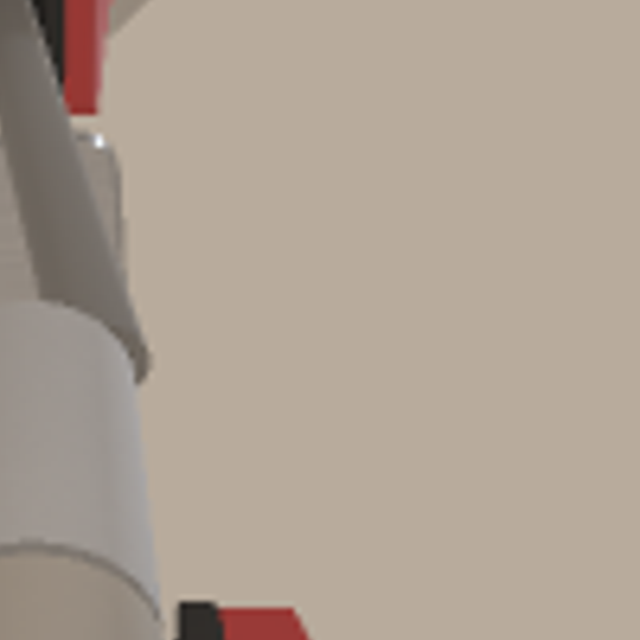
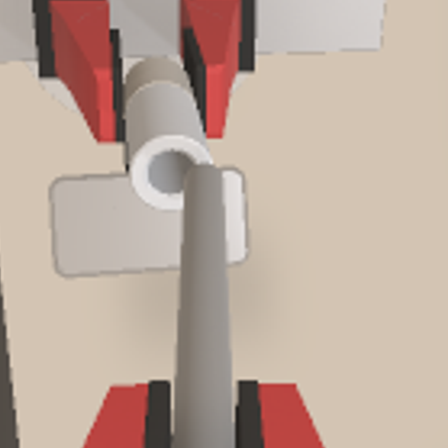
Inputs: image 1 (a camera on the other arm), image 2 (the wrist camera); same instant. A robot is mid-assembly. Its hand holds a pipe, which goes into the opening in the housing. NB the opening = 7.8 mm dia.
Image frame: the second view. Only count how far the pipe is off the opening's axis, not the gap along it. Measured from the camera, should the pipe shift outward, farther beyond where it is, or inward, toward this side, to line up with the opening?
Inward

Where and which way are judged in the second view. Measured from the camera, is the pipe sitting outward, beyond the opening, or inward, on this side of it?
Outward

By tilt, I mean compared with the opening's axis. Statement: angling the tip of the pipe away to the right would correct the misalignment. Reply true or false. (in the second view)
false

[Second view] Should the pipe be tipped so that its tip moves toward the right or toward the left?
Its tip should move toward the left.

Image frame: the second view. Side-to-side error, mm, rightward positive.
5 mm

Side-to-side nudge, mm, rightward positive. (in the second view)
-5 mm
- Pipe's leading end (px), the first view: (103, 366)
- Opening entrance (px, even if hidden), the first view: (30, 388)
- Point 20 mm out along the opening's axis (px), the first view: (28, 240)
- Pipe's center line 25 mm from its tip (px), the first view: (53, 193)
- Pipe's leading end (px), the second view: (204, 180)
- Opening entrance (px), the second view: (171, 174)
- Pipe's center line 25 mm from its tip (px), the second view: (203, 268)
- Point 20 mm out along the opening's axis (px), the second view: (183, 239)
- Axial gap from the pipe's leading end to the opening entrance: 3 mm
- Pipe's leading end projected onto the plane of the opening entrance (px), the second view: (202, 173)
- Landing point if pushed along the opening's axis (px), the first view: (105, 389)
